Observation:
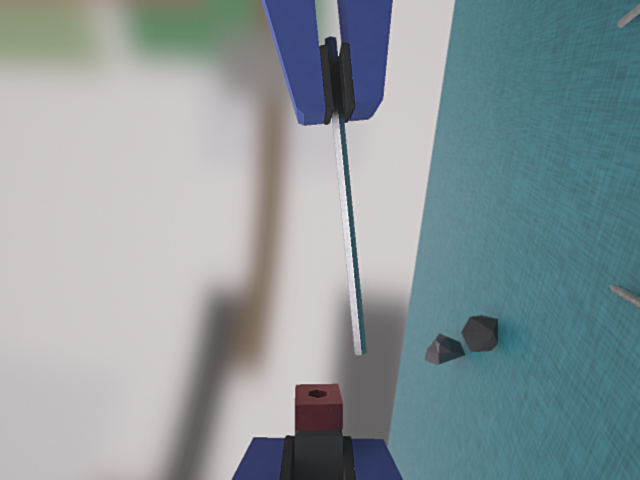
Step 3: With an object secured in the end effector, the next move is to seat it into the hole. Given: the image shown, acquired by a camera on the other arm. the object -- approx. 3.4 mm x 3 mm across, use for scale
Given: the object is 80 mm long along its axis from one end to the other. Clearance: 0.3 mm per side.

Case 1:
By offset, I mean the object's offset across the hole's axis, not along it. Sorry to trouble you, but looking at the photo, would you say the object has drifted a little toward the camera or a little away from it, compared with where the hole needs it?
away
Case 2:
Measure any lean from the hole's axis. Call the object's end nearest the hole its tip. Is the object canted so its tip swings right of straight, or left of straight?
Right
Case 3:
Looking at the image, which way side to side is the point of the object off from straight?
Right
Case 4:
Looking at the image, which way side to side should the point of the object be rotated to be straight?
Left
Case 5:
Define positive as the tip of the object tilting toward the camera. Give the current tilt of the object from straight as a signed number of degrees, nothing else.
-2.5
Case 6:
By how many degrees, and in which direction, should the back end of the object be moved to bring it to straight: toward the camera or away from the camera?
2.5°, away from the camera
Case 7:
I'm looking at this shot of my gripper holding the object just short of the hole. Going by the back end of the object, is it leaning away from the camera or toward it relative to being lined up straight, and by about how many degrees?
Toward the camera, 2.5°
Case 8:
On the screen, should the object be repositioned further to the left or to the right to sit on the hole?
It should be repositioned further to the left.
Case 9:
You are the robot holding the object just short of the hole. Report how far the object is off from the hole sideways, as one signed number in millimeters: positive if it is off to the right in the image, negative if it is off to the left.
+10.0 mm
